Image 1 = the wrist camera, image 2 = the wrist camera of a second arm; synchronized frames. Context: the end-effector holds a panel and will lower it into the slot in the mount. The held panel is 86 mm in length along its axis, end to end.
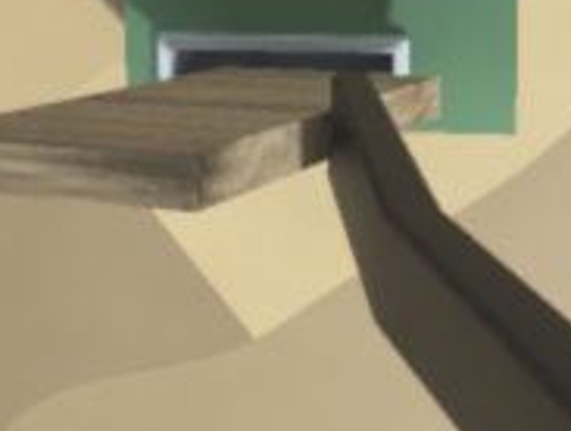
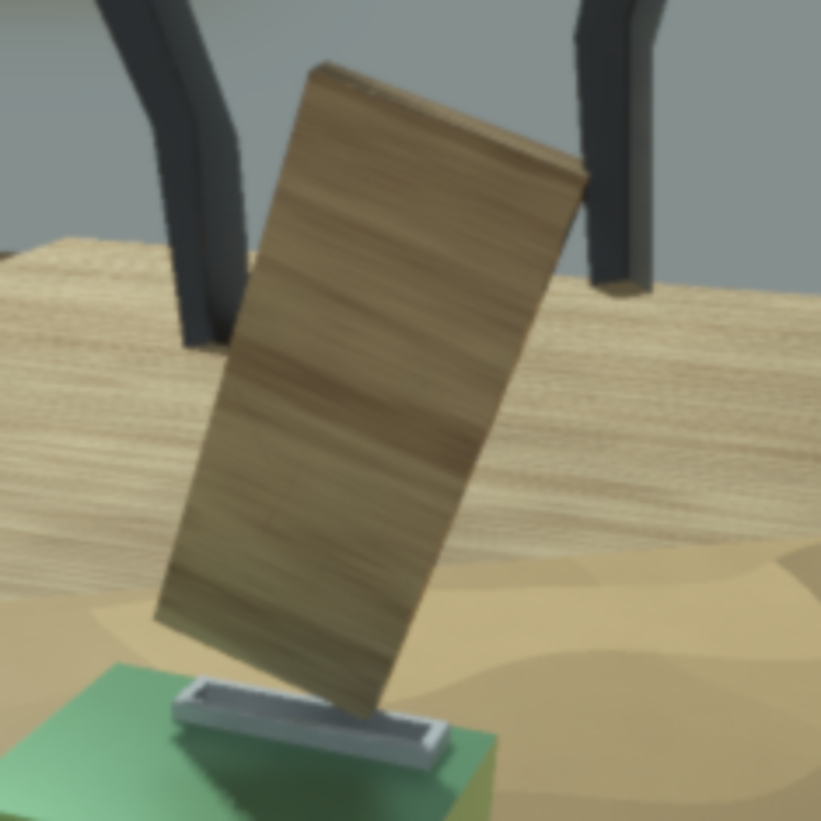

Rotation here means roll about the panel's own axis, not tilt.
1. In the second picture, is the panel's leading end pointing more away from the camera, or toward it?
away

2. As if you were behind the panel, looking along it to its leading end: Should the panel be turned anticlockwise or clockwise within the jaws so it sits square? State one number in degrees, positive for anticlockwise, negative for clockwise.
2

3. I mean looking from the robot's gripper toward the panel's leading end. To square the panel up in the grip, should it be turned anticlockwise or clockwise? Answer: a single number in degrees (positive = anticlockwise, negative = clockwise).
2
